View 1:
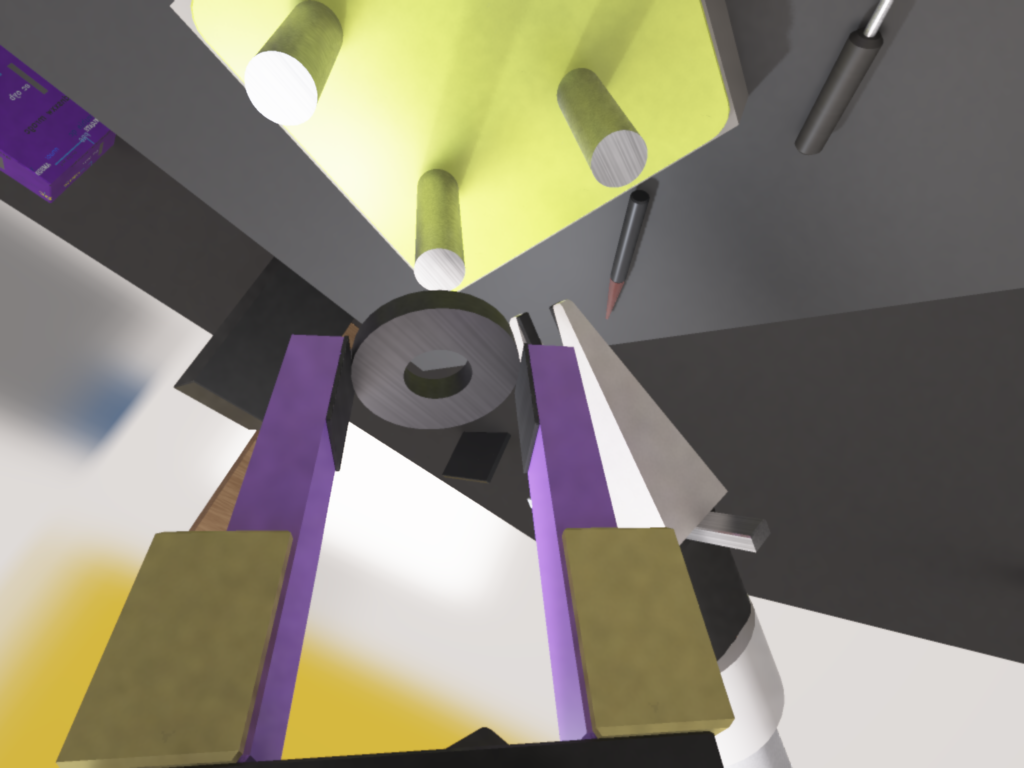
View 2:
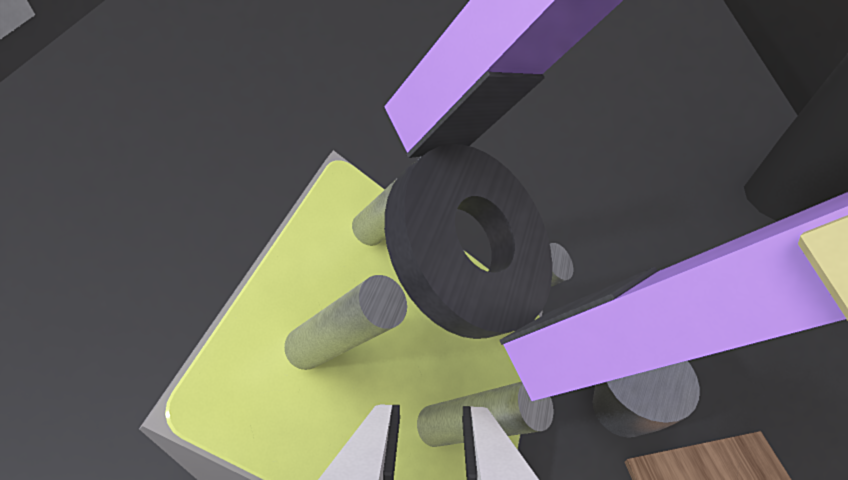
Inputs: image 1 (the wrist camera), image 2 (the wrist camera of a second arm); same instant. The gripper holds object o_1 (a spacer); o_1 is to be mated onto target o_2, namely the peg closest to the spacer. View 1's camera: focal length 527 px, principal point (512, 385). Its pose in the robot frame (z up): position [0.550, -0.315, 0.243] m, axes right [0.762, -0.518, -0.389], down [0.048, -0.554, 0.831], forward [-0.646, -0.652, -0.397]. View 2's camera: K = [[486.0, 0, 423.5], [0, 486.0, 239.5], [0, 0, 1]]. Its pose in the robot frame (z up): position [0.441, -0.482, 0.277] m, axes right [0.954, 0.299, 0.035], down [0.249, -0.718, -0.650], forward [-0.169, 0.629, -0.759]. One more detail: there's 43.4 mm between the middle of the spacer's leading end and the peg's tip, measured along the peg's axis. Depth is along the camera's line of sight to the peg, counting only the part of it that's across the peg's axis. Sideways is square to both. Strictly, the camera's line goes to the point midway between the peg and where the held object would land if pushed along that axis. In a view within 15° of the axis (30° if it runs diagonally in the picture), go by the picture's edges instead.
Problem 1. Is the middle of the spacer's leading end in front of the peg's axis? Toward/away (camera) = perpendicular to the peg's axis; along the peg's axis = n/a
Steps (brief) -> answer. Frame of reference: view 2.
View 2: leading end at (463, 244), peg at (383, 301)
View 1: leading end at (435, 355), peg at (440, 271)
Let g be the gap along the axis, d the offset away from view 2's camera, and s the offset downward in view 2
s ≈ -2.0 mm
In view 2 it looks 24.7 mm out along the axis: 0.59 g + 0.81 d + 0.01 s = 24.7
In view 1 it looks 24.8 mm out along the axis: 0.55 g - 0.83 d - 0.09 s = 24.8
Solving: g = 43.3 mm, d = -1.0 mm
Answer: Yes
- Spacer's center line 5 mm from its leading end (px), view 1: (437, 367)
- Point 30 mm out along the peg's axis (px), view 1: (441, 324)
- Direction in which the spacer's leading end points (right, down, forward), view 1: [-0.18, -0.71, 0.68]
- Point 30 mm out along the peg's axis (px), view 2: (439, 268)
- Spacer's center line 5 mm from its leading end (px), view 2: (476, 238)
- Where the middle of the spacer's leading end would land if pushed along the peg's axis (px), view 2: (378, 297)
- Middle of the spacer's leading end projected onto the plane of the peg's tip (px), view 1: (434, 273)

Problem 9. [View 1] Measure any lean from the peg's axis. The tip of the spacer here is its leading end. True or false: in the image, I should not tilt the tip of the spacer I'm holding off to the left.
True

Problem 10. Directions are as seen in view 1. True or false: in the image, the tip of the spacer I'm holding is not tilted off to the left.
False

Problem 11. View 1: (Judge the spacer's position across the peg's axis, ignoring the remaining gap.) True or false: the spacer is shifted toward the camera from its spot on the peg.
False

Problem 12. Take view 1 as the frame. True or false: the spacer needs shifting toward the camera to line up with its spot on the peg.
True
